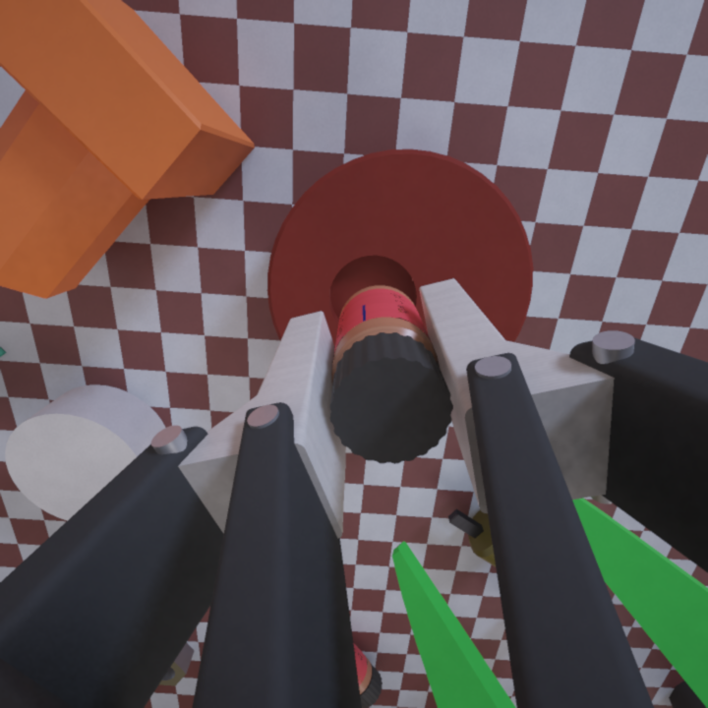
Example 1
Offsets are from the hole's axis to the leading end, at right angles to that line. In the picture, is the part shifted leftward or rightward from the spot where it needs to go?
It's shifted rightward.
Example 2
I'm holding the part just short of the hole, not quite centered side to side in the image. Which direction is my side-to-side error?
Rightward.
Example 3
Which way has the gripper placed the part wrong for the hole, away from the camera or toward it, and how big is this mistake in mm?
Away from the camera, 0.7 mm.
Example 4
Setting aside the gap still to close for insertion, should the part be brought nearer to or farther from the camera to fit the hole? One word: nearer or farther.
nearer
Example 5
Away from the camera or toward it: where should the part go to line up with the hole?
Toward it
